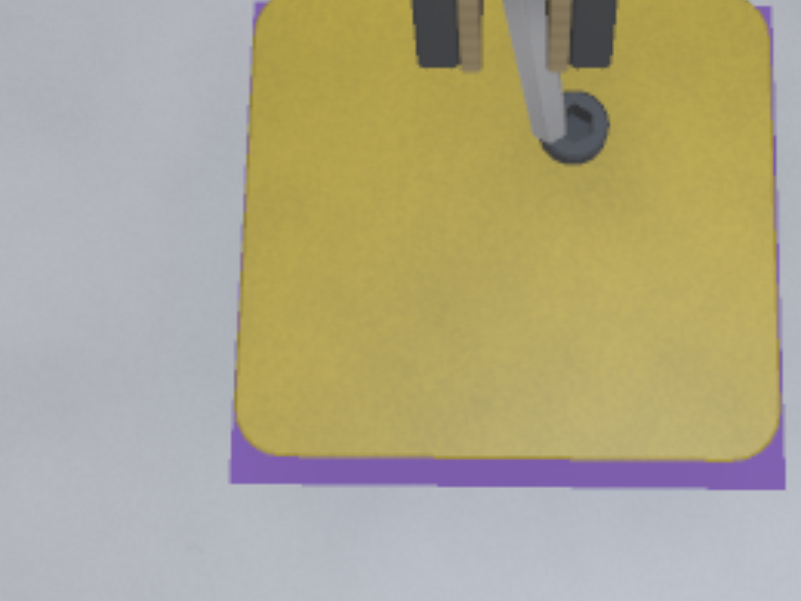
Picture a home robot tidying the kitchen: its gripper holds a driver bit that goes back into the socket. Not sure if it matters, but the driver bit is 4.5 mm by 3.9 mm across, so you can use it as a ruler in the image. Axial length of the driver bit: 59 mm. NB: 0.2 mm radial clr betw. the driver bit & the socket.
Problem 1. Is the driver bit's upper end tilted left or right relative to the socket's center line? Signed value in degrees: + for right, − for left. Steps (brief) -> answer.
Leading end at [549, 126]
30 mm back along its center line: [530, 19]
If it were straight, that would be at [560, 50]
The difference has a component of 29.3 px left
At about 10.97 px/mm, that's 29.3 / 10.97 = 2.7 mm
Its upper end leans asin(2.7 / 30) = 5° that way, so its leading end points right
So: -5
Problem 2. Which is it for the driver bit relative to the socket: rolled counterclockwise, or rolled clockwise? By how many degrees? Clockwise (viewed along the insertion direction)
Counterclockwise, 1 degree
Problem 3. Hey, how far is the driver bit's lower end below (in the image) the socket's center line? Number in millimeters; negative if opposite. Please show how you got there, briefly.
Leading end at [549, 126], socket at [574, 123]
Gap along the axis ≈ 1.7 mm
Pushed straight in, it lands at [549, 130]
Its miss has a component of 6.6 px toward the bottom of the picture
Scale that way ≈ 8.14 px/mm
Offset = 6.6 / 8.14 = 0.8 mm
So: +0.8
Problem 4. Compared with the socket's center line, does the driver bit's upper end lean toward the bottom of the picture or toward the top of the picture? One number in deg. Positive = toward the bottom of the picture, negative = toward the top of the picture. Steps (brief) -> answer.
Leading end at [549, 126]
30 mm back along its center line: [530, 19]
If it were straight, that would be at [560, 50]
The difference has a component of 31.2 px toward the top of the picture
At about 10.56 px/mm, that's 31.2 / 10.56 = 3.0 mm
Its upper end leans asin(3.0 / 30) = 6° that way, so its leading end points toward the bottom of the picture
So: -6
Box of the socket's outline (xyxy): [556, 104, 592, 142]
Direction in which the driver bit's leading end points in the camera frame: [0.09, 0.26, 0.96]
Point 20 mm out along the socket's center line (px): [585, 77]
